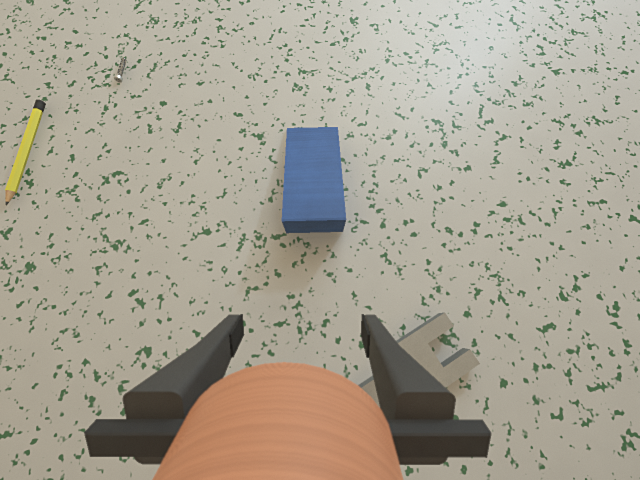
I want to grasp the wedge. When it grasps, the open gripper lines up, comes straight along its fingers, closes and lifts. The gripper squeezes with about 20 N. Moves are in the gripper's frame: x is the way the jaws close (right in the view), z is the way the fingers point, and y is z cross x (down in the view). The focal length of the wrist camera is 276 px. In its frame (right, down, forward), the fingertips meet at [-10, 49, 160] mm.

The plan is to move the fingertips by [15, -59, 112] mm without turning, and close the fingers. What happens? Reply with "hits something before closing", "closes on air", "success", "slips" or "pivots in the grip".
hits something before closing

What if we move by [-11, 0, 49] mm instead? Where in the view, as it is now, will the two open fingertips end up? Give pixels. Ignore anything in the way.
[246, 289] and [337, 289]

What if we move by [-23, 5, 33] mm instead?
[224, 306] and [321, 306]

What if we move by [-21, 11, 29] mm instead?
[224, 316] and [323, 316]

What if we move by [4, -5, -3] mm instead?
[247, 318] and [368, 318]
